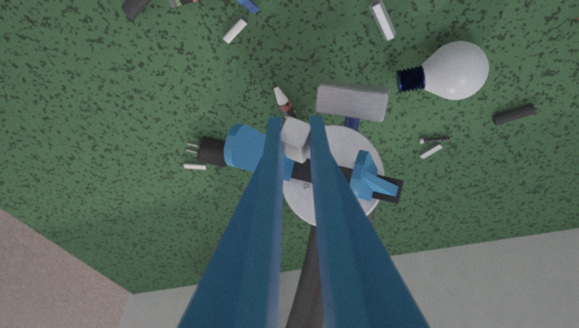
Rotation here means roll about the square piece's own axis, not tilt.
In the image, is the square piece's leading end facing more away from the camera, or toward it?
away

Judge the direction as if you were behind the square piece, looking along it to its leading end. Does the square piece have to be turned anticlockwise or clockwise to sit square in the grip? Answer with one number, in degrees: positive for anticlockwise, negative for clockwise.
+23.7

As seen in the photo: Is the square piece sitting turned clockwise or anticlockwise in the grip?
clockwise
